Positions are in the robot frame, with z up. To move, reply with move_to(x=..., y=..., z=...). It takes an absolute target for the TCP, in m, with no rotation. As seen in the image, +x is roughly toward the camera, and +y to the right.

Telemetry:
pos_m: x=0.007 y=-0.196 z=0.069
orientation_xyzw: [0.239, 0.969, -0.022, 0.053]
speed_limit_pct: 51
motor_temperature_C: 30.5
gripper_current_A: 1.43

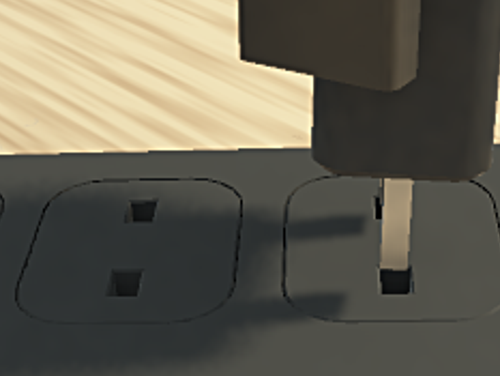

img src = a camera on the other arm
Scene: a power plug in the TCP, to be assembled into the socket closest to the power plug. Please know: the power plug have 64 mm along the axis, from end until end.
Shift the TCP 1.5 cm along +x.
move_to(x=0.022, y=-0.196, z=0.069)

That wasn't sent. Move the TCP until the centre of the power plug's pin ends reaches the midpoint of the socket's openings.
move_to(x=0.003, y=-0.196, z=0.064)
